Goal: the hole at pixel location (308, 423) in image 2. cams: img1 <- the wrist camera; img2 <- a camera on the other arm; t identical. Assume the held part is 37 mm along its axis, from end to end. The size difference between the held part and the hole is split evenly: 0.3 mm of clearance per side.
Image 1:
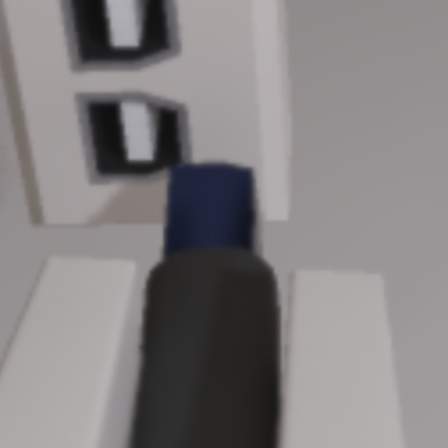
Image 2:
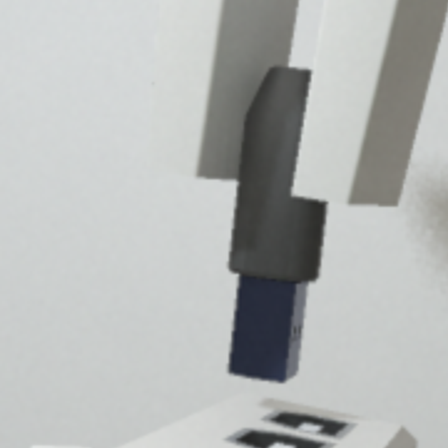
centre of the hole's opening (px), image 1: (136, 138)
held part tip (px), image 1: (216, 194)
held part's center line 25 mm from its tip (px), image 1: (208, 417)
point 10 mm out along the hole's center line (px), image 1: (122, 212)
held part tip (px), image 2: (262, 375)
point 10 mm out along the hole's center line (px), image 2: (322, 338)
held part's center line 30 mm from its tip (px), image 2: (290, 127)
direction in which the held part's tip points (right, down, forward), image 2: [-0.12, 0.99, 0.04]
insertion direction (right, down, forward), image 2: [-0.16, 0.99, 0.05]
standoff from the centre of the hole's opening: 3.8 mm
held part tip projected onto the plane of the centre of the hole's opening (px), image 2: (257, 406)
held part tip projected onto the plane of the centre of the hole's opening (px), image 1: (219, 167)
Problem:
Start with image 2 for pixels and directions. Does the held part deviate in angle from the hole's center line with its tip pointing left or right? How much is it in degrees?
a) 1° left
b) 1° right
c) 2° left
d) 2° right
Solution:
d
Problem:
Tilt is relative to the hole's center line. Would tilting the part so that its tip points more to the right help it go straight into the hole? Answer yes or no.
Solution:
no
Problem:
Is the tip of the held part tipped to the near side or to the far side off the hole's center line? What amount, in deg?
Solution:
near side, 1°
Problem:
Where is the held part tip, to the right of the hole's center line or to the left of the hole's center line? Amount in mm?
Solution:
left, 6.3 mm
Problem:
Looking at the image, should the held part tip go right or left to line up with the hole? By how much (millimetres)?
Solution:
right, 6.3 mm
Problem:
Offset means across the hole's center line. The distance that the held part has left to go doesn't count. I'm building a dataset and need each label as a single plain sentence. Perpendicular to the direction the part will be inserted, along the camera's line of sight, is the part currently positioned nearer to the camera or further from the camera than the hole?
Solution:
It is positioned further from the camera.
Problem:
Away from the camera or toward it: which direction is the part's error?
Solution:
Away from the camera.
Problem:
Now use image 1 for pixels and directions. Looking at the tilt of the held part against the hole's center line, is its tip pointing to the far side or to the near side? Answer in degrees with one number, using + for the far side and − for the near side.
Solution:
+1
